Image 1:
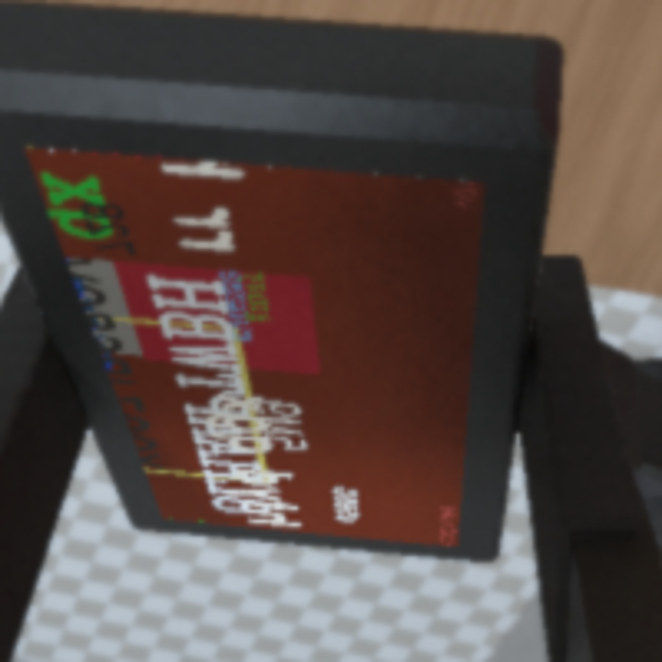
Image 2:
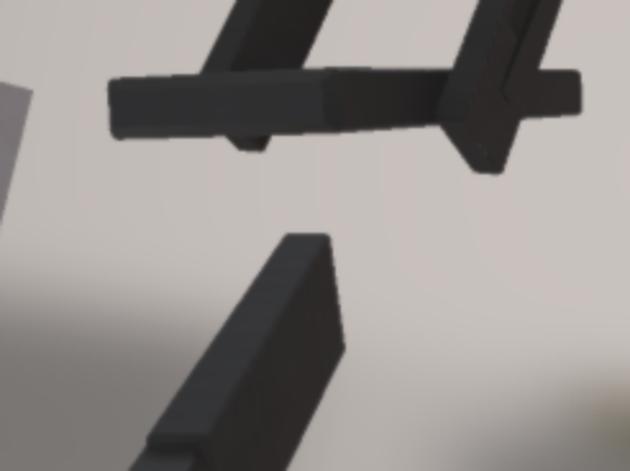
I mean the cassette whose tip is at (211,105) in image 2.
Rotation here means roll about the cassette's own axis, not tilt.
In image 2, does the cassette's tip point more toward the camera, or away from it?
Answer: Toward

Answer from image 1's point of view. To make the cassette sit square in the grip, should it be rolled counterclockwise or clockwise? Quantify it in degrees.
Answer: Counterclockwise, 6 degrees
